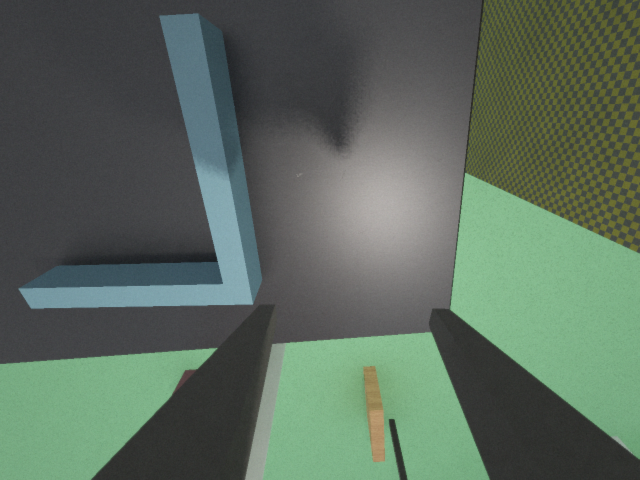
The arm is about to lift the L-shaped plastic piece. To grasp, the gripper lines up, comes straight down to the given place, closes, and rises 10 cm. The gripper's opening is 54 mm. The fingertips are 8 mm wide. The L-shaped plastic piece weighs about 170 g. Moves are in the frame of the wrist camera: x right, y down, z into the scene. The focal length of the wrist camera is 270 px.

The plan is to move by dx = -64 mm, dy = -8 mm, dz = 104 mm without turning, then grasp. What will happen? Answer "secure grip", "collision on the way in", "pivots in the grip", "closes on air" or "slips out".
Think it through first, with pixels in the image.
Open fingertips: (212, 264) and (285, 265)
Their height above the table: 18 mm
Way in: clear.
The fingers overlap it by 14 mm from their tips.
Width at the pads: 18 mm
Once gripped, the pads press on it head-on.
Weight: about 170 g
Center of mass: (179, 236), 47 mm horizontally from the middle of where it's gripped
The pads can hold that.
Answer: secure grip

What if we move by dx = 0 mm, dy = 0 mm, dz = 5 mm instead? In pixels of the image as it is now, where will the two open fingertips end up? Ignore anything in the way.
(278, 308) and (424, 311)

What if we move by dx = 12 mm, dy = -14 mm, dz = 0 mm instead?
(311, 272) and (465, 275)
